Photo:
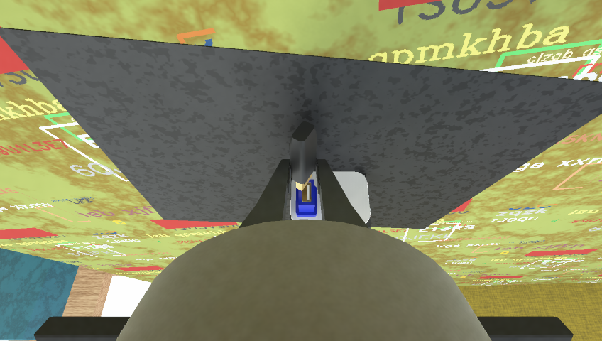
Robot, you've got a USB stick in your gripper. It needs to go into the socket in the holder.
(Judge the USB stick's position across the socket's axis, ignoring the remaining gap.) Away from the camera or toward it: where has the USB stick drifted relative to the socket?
Away from it
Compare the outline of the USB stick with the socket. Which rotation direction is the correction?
Counterclockwise
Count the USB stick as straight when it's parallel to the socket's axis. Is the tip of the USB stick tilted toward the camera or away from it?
toward
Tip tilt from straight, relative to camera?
5° toward the camera.
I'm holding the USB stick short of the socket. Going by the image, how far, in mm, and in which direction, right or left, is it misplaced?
1.8 mm, left
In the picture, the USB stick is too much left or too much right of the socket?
Too much left
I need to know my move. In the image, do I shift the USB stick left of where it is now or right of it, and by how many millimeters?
Right of it, 1.8 mm
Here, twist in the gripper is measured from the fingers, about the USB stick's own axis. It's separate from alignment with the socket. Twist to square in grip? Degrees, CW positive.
-31°
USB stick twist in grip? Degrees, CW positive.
+31°
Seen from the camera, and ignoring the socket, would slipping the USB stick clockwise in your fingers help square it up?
No
